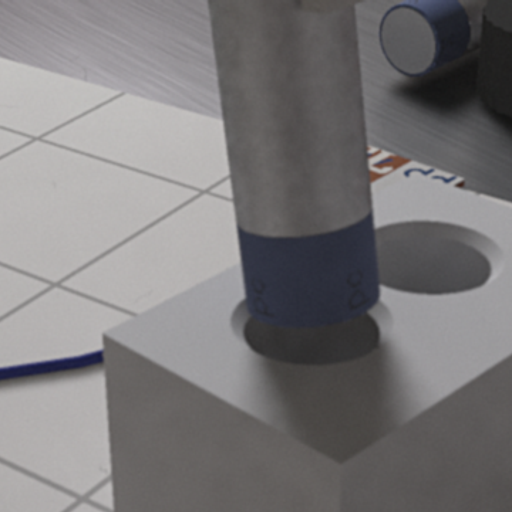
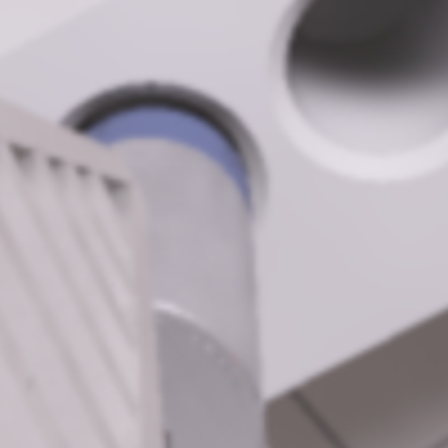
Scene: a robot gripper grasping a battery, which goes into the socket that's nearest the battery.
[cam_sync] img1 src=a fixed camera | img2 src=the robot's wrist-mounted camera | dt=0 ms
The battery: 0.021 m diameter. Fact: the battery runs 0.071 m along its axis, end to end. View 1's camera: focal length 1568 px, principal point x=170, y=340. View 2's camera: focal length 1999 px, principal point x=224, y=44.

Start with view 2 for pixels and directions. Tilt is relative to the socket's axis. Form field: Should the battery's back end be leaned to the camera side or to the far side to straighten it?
The back end should be leaned 10° to the far side.
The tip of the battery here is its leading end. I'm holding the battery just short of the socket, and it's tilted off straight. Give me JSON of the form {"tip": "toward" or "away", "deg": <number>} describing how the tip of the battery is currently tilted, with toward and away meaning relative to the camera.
{"tip": "away", "deg": 10}
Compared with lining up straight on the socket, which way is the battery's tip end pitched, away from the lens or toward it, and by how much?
Away from the lens, 10°
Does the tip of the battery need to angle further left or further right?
Further left
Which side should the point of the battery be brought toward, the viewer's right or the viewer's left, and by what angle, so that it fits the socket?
The viewer's left, 3°
